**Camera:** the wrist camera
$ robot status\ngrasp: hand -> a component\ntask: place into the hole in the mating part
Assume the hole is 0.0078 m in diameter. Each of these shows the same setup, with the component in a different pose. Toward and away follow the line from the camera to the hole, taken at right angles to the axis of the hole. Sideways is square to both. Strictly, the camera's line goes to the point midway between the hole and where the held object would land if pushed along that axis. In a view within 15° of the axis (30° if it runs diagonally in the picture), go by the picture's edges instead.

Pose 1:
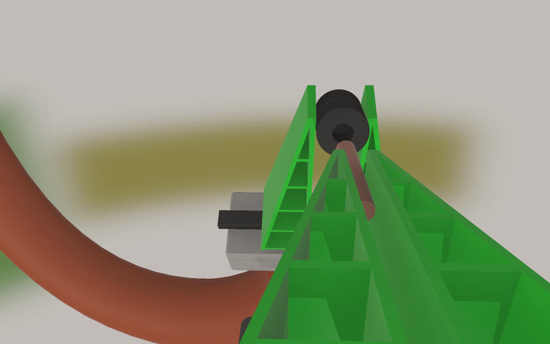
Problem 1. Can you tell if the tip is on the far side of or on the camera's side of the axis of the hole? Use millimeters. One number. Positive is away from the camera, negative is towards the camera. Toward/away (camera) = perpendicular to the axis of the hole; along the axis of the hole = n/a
+2.2
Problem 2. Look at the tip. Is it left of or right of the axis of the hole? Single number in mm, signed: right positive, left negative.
-0.5
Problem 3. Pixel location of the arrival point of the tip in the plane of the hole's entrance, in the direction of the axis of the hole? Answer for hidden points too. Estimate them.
(342, 139)
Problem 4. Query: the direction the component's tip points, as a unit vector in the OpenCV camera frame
[0.01, -0.47, 0.88]

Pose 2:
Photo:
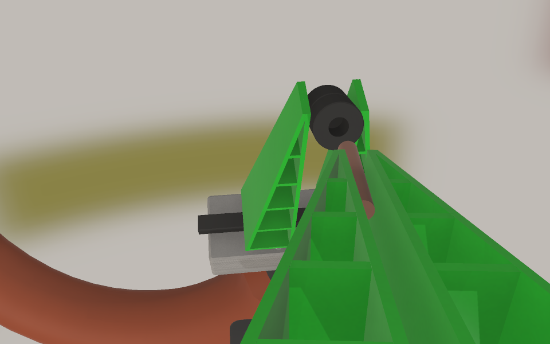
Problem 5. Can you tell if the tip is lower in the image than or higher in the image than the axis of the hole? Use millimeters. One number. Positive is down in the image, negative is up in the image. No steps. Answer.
+3.3
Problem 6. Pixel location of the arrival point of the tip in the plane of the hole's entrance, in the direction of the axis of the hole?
(338, 135)
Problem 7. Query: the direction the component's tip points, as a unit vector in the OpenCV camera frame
[0.04, -0.47, 0.88]

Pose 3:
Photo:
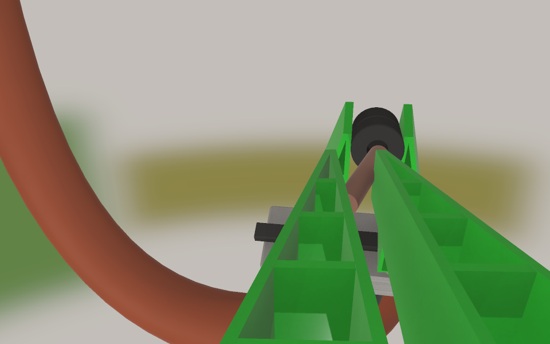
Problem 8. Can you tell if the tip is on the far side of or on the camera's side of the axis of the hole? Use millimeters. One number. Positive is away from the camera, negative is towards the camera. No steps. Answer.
-2.0
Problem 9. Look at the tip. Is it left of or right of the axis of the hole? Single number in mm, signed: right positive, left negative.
+0.3
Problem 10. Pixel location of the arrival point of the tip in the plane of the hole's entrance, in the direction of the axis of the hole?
(377, 144)
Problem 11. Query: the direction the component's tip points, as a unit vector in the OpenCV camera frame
[0.41, -0.38, 0.83]

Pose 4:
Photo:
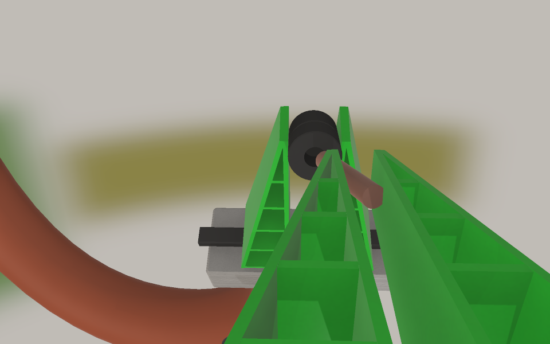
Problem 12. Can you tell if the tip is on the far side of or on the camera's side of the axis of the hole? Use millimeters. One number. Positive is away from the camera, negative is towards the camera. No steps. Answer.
+0.7
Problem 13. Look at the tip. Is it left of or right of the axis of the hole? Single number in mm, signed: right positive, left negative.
+3.3
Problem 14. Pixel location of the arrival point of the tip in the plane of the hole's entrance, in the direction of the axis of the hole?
(324, 157)
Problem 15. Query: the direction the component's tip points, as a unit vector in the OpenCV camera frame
[-0.23, -0.28, 0.93]

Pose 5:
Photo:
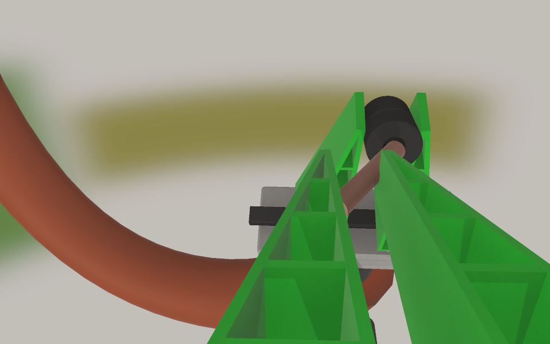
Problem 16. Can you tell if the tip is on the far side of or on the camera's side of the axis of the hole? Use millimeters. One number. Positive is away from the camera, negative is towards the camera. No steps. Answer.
-0.5
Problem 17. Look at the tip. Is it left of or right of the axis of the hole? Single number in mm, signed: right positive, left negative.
+0.2
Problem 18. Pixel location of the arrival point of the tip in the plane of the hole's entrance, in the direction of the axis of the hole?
(394, 145)
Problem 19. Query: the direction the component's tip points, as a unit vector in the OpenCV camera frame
[0.59, -0.45, 0.67]

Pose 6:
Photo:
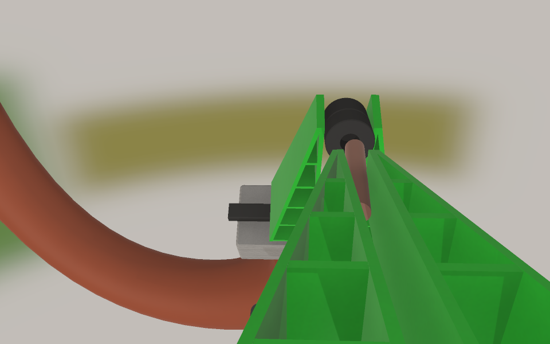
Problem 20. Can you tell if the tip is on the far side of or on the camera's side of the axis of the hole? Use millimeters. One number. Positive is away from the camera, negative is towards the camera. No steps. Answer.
-6.6
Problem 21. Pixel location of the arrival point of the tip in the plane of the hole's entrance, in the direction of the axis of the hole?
(349, 127)
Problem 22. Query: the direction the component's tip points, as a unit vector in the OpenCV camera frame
[0.12, -0.50, 0.86]

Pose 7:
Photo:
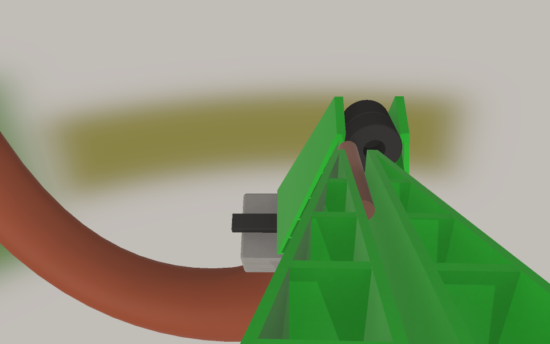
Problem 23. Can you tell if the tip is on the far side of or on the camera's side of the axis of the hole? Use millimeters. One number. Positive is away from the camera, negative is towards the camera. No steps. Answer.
-3.5
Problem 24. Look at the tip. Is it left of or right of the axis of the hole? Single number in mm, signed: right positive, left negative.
-8.8
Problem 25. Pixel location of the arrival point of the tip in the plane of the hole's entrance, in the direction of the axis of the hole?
(347, 149)
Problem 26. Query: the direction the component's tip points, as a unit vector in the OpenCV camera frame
[0.04, -0.47, 0.88]

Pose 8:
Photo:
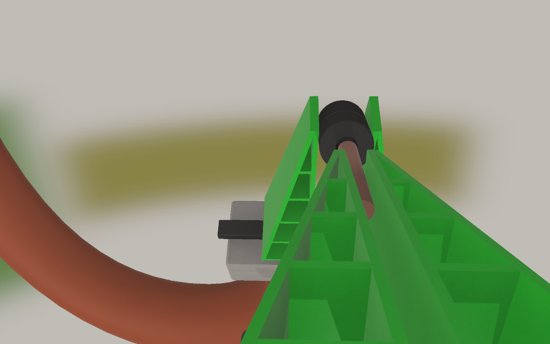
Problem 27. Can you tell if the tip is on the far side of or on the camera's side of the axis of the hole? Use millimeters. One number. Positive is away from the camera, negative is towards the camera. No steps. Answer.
0.0
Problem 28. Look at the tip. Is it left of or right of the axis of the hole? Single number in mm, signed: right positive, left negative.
0.0
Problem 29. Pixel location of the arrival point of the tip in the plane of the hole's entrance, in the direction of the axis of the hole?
(346, 146)
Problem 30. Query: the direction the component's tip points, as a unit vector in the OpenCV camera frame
[0.04, -0.47, 0.88]
